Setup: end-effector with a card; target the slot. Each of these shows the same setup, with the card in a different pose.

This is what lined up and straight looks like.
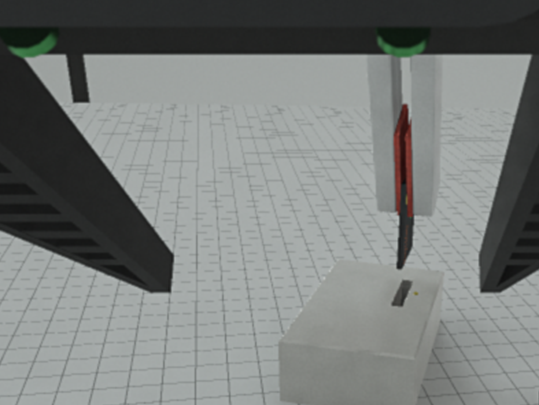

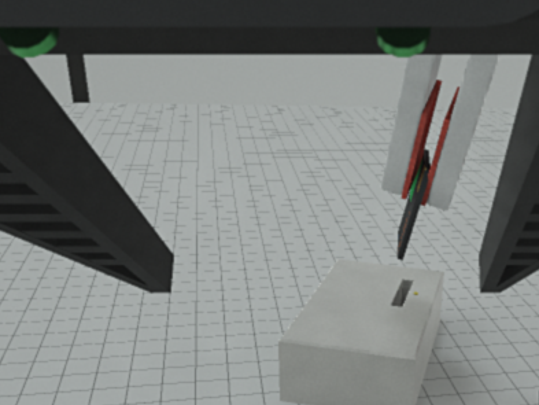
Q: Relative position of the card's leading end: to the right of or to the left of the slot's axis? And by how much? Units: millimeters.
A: Left, 1.9 mm

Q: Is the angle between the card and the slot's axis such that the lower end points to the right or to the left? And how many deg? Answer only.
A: Left, 13°

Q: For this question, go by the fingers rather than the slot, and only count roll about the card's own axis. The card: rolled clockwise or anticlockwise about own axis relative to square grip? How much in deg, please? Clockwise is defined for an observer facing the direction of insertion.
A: Anticlockwise, 10°

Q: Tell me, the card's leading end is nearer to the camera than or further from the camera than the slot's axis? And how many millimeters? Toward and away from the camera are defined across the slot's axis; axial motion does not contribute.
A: Nearer, 19.1 mm

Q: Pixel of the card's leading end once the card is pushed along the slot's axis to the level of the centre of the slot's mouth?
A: [396, 313]

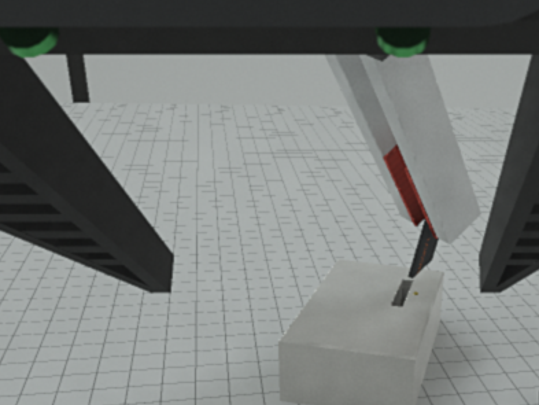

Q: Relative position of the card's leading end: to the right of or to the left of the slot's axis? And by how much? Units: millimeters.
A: Right, 6.3 mm

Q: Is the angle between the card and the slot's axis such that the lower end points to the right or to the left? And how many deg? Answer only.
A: Left, 12°

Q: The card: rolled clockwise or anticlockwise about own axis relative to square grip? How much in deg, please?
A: Anticlockwise, 27°

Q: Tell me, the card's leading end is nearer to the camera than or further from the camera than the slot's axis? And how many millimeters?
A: Further, 2.9 mm

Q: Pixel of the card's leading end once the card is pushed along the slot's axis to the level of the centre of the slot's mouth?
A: [418, 290]

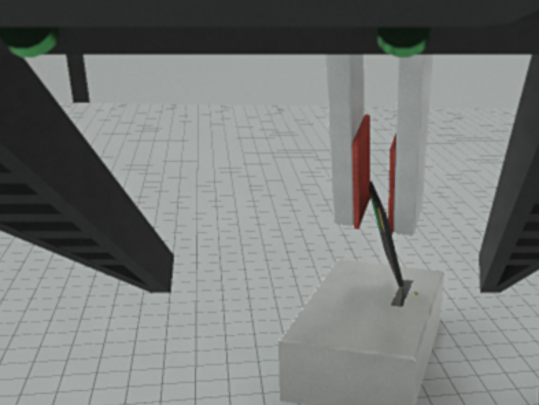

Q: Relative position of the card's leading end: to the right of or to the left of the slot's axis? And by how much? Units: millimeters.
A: Left, 3.7 mm

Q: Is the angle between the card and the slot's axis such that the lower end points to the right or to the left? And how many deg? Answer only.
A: Right, 14°

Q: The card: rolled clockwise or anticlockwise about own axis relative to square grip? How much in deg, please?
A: Anticlockwise, 26°

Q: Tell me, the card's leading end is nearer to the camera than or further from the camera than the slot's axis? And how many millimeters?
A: Nearer, 4.0 mm

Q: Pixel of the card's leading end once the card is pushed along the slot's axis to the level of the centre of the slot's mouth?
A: [392, 295]

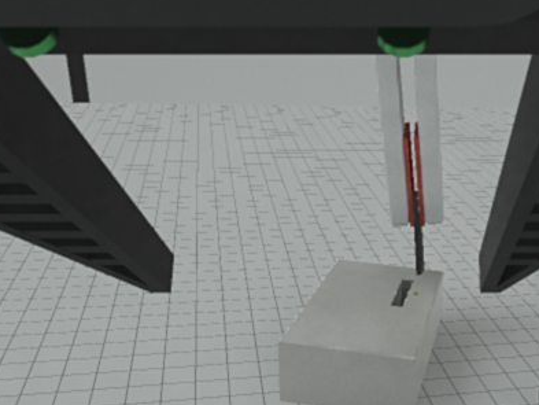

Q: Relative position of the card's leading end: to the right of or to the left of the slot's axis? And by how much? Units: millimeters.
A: Right, 6.6 mm

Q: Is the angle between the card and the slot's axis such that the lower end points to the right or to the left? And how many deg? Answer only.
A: Right, 7°

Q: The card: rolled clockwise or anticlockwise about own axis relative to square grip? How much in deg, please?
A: 0°

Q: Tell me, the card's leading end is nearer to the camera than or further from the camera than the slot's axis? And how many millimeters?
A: Further, 11.6 mm

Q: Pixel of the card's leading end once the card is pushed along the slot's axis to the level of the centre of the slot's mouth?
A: [419, 281]
